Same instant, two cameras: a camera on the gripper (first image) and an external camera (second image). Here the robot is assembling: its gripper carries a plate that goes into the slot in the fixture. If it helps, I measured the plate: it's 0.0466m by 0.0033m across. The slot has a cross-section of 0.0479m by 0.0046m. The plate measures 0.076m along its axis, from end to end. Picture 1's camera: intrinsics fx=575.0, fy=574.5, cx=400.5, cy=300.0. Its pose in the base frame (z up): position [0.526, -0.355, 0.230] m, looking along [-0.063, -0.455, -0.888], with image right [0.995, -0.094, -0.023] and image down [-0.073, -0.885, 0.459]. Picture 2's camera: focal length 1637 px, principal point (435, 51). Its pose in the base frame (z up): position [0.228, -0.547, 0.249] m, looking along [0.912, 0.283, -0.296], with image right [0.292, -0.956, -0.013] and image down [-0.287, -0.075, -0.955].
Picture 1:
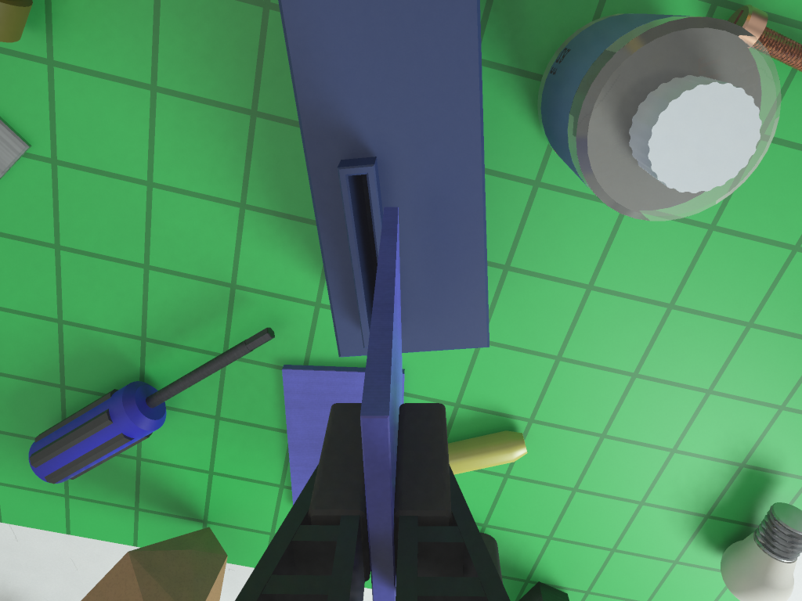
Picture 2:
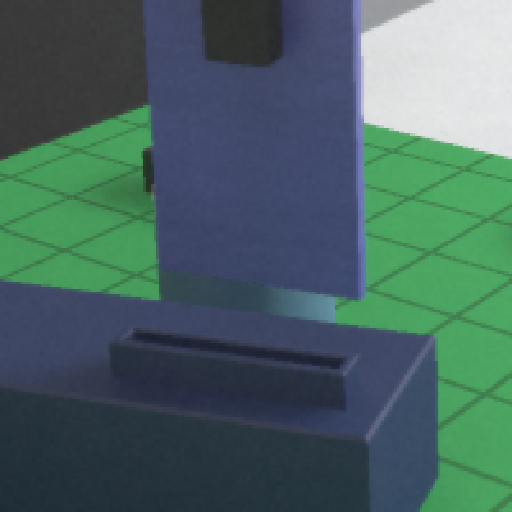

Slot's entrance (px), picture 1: (368, 264)
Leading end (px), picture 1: (393, 296)
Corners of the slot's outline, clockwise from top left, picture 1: (347, 176), (366, 174), (386, 340), (370, 341)
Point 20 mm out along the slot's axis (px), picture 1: (362, 298)
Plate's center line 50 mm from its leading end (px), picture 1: (387, 428)
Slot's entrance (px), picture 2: (233, 347)
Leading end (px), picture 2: (260, 281)
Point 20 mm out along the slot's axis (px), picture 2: (228, 259)
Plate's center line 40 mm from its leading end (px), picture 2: (253, 99)
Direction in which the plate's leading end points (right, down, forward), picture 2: [0.01, 0.96, 0.28]
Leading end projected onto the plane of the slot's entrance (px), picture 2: (263, 335)
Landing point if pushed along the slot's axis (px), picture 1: (395, 275)

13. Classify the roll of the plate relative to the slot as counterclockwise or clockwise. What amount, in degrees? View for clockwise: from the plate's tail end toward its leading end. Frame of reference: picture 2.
Clockwise, 4°

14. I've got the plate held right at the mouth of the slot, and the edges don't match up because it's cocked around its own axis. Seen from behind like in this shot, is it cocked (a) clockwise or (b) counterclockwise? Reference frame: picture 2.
a

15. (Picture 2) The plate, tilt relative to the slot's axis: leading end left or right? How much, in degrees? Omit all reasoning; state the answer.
0°

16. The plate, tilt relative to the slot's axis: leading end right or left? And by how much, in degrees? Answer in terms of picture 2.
0°

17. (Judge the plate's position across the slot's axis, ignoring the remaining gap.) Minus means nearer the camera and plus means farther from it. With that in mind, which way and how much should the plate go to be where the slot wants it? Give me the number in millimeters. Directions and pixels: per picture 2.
-5 mm

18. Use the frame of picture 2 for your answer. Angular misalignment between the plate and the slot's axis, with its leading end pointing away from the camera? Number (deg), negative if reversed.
-1

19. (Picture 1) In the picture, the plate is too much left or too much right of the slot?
Too much right

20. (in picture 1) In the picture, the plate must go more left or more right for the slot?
More left

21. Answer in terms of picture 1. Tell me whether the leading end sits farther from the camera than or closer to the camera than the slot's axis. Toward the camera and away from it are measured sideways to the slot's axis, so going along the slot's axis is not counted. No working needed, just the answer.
Farther
